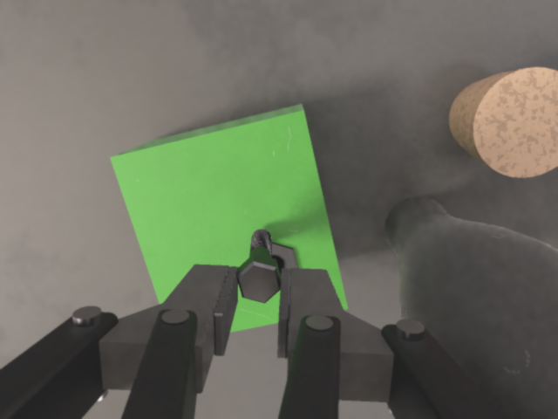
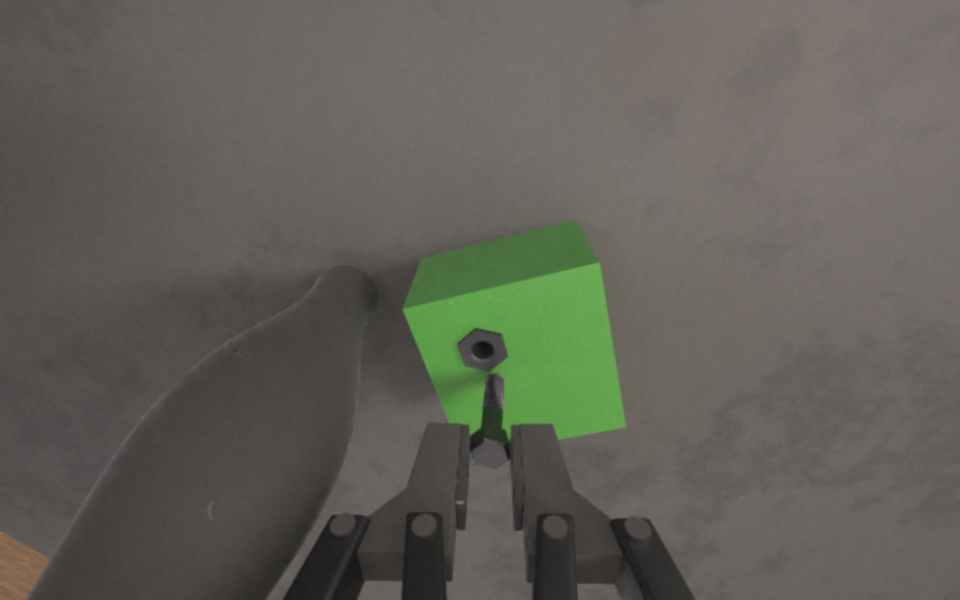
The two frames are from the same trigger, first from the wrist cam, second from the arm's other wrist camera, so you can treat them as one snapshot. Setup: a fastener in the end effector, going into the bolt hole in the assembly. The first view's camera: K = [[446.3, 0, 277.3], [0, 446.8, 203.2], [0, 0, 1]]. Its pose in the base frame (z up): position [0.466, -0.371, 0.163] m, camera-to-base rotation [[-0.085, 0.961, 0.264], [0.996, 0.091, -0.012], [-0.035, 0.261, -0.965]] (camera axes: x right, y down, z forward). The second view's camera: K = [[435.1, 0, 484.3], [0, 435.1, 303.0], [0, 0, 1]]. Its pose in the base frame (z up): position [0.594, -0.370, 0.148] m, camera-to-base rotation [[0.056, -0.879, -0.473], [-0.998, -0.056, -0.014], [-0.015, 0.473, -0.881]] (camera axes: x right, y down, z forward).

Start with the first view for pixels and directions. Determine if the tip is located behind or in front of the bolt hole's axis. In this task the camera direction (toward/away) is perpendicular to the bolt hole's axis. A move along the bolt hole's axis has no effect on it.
in front
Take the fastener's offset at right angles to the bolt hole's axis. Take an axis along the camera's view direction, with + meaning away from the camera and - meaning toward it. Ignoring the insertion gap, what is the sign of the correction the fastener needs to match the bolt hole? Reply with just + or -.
+
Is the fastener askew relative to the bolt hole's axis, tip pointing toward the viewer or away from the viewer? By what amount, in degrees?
0 deg
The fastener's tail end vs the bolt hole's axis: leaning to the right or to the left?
right
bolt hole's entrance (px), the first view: [273, 266]
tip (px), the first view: [261, 238]
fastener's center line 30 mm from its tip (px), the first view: [259, 283]
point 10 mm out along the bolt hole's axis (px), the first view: [272, 280]
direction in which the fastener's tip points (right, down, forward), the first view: [-0.02, -0.27, 0.96]
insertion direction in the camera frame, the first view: [0.04, -0.26, 0.96]
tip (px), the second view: [495, 380]
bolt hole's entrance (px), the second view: [482, 351]
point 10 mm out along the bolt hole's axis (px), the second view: [482, 371]
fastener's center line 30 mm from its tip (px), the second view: [489, 455]
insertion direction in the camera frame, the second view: [0.01, -0.47, 0.88]
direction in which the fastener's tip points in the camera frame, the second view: [0.07, -0.47, 0.88]
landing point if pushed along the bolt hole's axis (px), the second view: [494, 376]
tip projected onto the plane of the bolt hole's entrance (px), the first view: [262, 236]
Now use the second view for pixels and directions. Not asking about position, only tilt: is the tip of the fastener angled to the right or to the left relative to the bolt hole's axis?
right
